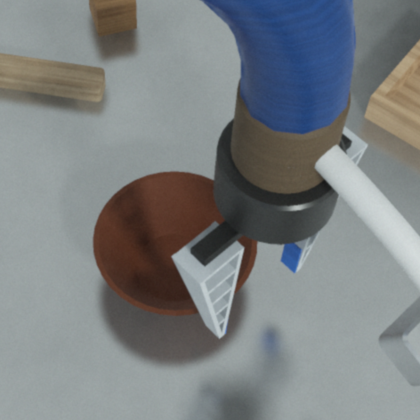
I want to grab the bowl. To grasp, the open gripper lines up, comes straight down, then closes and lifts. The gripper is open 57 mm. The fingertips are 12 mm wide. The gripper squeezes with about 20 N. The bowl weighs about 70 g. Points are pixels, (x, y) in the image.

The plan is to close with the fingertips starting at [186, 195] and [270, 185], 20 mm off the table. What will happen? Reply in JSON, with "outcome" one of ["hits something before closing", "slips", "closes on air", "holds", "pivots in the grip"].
{"outcome": "hits something before closing"}
